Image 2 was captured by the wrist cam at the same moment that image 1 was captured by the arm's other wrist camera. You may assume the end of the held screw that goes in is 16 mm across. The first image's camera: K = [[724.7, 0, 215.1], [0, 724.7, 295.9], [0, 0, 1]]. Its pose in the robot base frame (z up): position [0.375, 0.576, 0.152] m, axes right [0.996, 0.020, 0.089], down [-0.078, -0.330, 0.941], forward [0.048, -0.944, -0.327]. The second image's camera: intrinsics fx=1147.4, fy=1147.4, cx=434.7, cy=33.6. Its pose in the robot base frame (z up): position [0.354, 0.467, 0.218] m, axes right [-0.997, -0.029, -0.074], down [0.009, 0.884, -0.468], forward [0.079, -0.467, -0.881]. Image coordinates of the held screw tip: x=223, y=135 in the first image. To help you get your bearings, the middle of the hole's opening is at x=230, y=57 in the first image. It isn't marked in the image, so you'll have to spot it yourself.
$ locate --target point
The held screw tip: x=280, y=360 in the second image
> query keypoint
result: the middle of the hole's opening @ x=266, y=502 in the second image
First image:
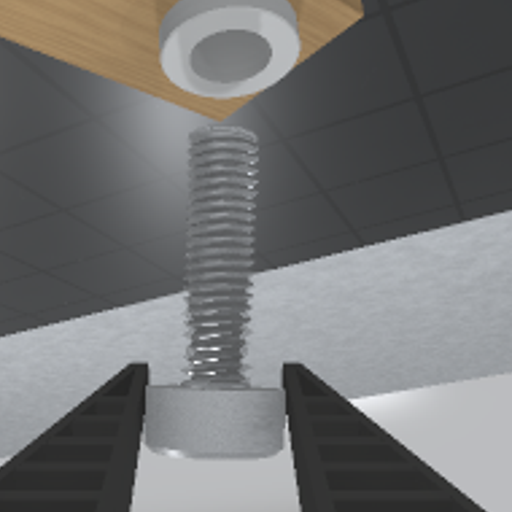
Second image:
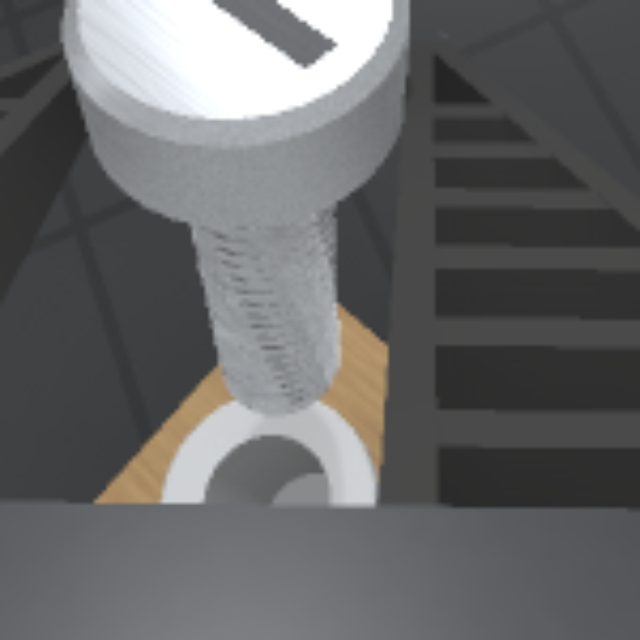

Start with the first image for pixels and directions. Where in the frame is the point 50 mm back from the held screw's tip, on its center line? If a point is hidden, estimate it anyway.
x=216, y=358
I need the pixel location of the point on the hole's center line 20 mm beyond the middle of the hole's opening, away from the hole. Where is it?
x=240, y=142
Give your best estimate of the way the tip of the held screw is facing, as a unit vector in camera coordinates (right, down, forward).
[0.03, -1.00, 0.09]
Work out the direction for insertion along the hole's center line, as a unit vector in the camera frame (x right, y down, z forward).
[-0.09, -0.94, 0.33]
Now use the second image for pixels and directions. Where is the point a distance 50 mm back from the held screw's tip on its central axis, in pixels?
x=253, y=133
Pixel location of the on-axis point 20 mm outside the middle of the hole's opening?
x=232, y=484
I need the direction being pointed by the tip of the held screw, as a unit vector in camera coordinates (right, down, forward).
[-0.05, 0.67, 0.74]
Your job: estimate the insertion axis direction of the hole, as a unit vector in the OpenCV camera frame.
[0.07, 0.47, 0.88]
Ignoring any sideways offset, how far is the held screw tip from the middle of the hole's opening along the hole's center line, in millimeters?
8 mm
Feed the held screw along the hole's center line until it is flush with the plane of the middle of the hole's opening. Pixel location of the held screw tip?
x=291, y=373
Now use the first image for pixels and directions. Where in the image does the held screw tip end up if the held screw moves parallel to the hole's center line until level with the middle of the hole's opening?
x=219, y=105
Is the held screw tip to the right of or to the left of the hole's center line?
Left
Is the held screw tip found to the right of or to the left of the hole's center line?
Left
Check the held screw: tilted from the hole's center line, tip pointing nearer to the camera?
Yes
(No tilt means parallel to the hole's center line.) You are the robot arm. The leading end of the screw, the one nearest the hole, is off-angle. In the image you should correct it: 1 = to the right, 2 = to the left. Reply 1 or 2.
2
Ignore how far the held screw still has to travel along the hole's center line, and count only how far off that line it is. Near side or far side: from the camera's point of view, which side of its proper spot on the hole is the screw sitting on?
Far side
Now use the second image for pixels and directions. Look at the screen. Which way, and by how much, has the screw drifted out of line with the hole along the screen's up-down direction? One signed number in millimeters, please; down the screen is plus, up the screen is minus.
-17 mm
